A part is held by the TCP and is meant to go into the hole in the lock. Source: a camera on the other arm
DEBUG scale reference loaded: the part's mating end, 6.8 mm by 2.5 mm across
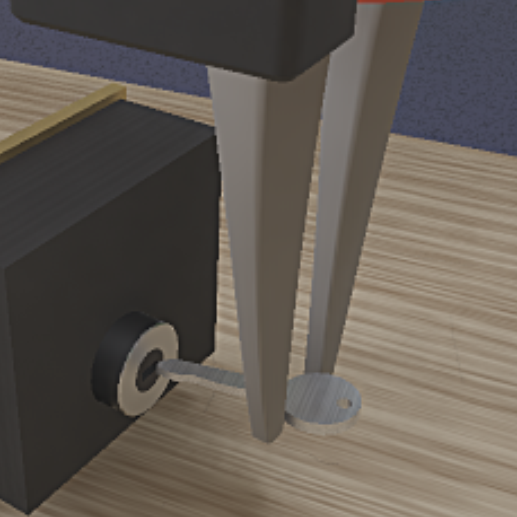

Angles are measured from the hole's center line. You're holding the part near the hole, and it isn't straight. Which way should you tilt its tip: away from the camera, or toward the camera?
away
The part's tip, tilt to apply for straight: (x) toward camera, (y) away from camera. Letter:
y
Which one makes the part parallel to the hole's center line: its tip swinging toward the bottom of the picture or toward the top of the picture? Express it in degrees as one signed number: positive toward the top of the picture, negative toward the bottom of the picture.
11.1
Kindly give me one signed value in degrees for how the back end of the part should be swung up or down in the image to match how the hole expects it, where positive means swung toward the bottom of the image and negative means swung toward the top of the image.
+11.1°
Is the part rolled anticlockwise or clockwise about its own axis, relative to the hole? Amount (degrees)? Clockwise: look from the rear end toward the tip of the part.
Hard to tell from this view: somewhere between 28.0° clockwise and 14.0° anticlockwise. A closer look or another angle would help.
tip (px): (158,367)
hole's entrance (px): (149,370)
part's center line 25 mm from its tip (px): (247,387)
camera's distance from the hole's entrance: 28.8 cm
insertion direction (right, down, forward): [-0.80, -0.33, 0.51]
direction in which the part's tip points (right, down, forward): [-0.92, -0.18, 0.34]
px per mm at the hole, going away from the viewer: 1.7
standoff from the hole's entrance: 2.9 mm
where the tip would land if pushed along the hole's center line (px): (149,363)
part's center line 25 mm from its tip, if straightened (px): (237,402)
